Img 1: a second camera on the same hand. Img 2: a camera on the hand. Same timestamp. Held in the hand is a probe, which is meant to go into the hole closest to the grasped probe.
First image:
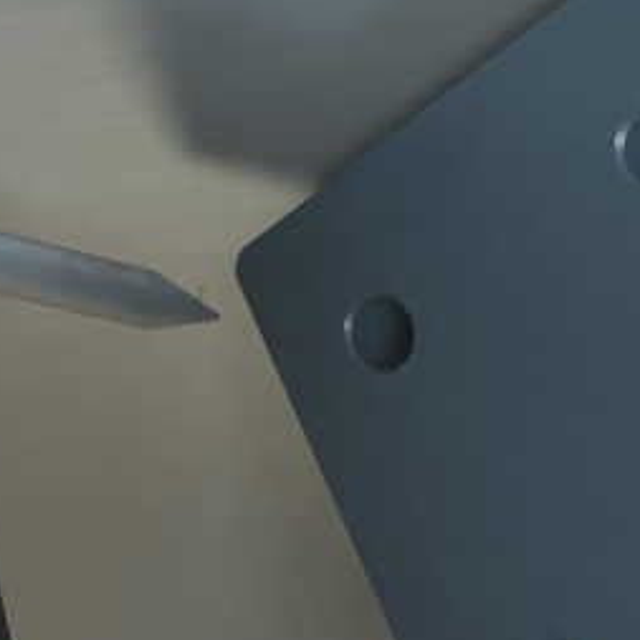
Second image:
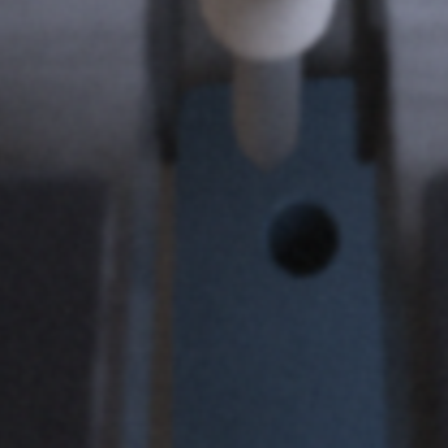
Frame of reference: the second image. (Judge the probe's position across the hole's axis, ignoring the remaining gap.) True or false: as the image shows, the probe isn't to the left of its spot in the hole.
False
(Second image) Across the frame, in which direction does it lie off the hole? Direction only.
left
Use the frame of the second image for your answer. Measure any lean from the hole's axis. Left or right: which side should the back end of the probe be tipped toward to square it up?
Left
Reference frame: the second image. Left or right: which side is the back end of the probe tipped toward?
Right
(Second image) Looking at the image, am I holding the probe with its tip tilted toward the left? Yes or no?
Yes
